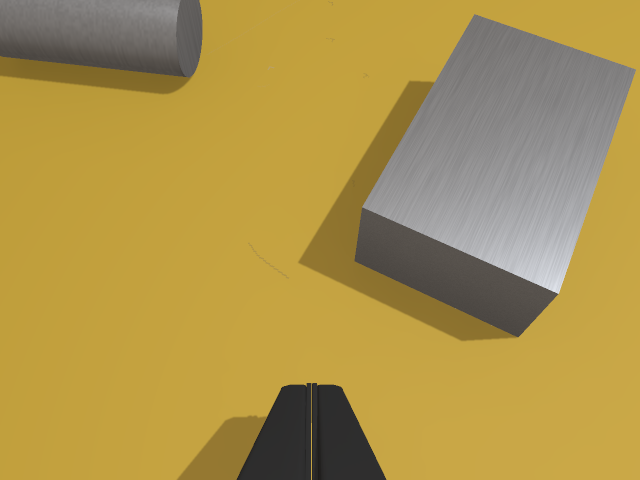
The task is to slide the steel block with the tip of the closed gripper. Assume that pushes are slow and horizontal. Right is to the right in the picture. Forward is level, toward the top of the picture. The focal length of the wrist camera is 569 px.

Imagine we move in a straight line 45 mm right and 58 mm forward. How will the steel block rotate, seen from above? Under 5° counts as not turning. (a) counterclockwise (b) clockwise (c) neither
c
